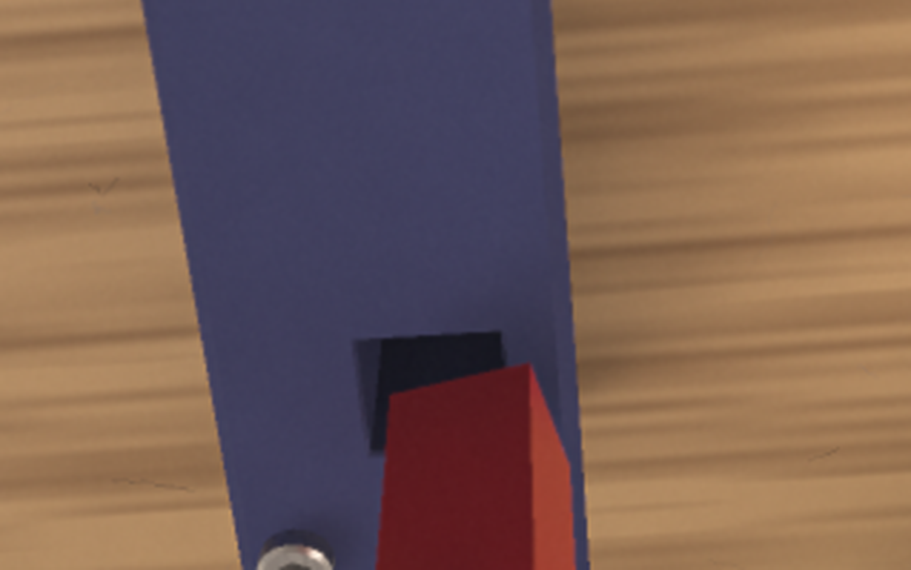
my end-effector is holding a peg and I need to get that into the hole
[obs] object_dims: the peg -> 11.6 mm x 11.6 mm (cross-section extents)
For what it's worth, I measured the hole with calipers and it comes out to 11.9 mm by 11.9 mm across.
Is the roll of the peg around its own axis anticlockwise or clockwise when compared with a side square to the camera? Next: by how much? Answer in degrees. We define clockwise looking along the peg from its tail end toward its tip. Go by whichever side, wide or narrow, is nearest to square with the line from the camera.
18° anticlockwise

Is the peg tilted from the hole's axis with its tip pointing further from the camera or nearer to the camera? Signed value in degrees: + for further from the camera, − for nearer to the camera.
-2

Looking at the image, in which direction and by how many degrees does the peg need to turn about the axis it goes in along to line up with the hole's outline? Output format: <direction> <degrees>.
clockwise 13

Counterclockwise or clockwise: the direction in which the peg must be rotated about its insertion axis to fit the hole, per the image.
clockwise

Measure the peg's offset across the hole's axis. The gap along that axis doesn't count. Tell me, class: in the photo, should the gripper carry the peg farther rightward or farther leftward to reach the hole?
It should carry it farther leftward.

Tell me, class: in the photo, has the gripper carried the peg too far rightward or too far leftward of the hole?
It has carried it too far rightward.

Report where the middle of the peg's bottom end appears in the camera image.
[481, 431]

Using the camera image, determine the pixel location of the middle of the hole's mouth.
[434, 395]

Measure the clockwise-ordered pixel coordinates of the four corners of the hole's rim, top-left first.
[355, 342], [500, 333], [511, 446], [370, 454]

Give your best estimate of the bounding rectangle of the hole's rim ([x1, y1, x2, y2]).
[355, 333, 511, 454]

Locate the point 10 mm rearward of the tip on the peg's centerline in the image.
[479, 541]

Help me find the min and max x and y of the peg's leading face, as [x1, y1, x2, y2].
[390, 362, 569, 497]

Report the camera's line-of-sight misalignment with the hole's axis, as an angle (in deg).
45

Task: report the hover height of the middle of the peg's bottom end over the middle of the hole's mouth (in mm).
3.2

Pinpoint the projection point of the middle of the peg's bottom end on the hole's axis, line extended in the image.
[432, 426]

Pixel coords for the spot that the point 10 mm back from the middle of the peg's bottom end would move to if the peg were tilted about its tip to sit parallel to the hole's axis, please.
[479, 538]

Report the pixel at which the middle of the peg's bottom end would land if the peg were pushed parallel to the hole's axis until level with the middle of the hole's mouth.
[481, 400]
